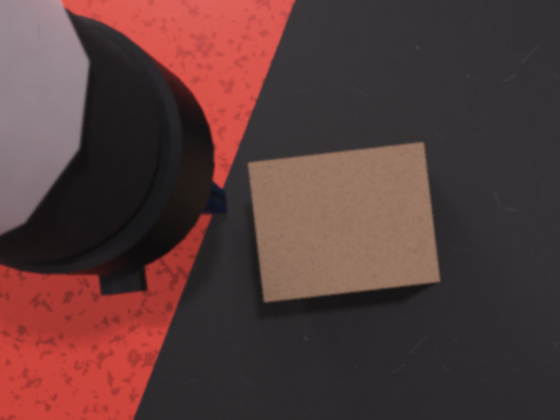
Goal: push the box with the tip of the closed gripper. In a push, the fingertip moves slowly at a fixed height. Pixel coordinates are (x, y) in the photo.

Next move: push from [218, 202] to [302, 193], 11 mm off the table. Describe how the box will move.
It slides, and turns clockwise by about 10° (seen from above).
